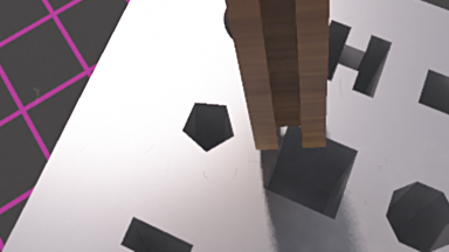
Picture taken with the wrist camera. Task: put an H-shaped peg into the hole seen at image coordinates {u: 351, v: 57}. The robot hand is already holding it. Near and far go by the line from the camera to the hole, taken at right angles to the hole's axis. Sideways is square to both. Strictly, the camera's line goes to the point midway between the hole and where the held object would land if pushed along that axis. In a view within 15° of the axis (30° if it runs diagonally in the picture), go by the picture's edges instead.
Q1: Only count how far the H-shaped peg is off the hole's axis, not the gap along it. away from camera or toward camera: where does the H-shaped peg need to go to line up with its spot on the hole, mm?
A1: away from camera, 18.5 mm

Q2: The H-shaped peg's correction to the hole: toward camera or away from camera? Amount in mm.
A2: Away from camera, 18.5 mm.

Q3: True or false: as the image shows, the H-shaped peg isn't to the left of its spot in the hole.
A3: False

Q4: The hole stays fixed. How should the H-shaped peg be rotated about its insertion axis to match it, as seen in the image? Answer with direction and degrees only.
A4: clockwise 25 degrees

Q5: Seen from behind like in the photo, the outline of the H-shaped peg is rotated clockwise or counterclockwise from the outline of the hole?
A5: counterclockwise

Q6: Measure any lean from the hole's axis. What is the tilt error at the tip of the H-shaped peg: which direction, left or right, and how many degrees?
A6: Right, 7°

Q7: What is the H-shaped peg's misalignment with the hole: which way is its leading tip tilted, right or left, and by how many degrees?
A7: Right, 7 degrees

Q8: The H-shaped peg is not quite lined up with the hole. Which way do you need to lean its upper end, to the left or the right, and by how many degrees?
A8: To the right, 7°
